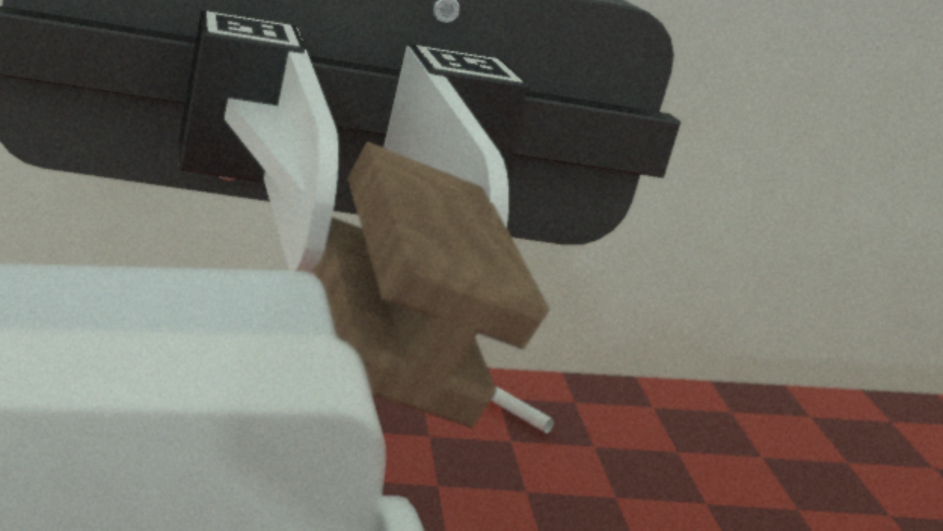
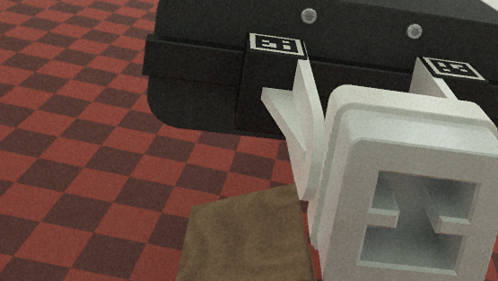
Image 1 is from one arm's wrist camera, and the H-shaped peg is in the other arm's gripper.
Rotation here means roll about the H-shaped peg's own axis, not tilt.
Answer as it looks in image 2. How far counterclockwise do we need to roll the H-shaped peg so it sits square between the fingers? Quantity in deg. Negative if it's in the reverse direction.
-14
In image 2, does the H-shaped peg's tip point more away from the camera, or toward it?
away
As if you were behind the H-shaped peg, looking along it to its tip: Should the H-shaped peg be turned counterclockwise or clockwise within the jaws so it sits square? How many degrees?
14° clockwise
